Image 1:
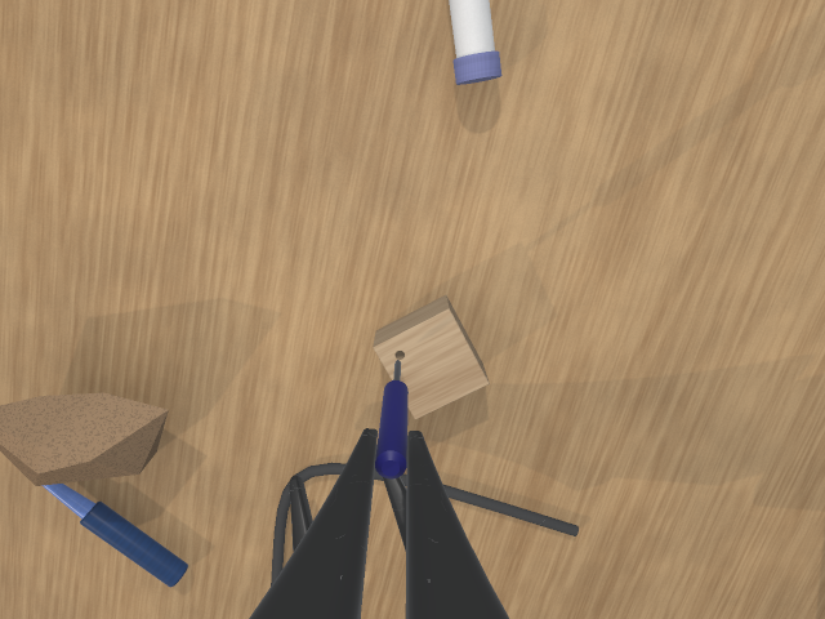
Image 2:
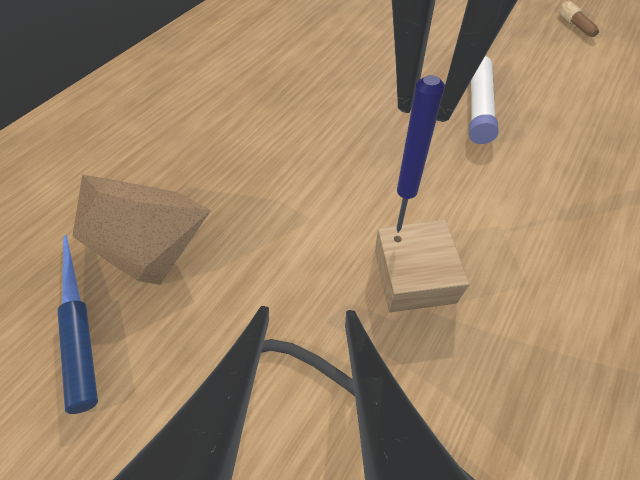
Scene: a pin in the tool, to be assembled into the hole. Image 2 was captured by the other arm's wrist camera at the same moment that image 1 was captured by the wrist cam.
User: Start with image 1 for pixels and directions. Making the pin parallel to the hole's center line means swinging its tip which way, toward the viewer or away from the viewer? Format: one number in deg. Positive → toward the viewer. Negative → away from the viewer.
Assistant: 0
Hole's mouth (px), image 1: [400, 355]
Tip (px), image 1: [398, 359]
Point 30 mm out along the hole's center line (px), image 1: [398, 381]
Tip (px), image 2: [398, 232]
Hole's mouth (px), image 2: [397, 239]
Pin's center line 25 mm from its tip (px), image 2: [404, 203]
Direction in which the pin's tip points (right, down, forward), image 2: [0.06, 0.53, 0.84]
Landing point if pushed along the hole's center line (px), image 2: [396, 238]
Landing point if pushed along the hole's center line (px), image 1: [398, 355]
